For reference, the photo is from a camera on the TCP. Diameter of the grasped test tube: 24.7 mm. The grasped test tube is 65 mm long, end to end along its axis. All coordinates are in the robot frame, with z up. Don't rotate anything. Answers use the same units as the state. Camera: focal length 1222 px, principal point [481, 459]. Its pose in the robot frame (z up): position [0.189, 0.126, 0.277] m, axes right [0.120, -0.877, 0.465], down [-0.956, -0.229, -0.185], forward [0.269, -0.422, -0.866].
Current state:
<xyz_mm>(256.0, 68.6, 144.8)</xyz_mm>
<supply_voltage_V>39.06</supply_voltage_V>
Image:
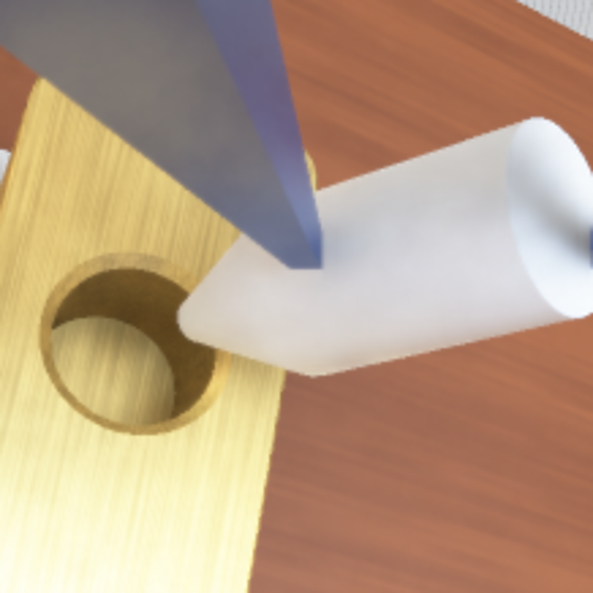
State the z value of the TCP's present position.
144.8

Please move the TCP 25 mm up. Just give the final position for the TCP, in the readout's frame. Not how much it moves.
(256.0, 68.6, 169.8)

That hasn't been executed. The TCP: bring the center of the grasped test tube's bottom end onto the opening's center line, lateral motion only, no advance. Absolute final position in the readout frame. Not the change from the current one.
(253.5, 74.3, 144.8)
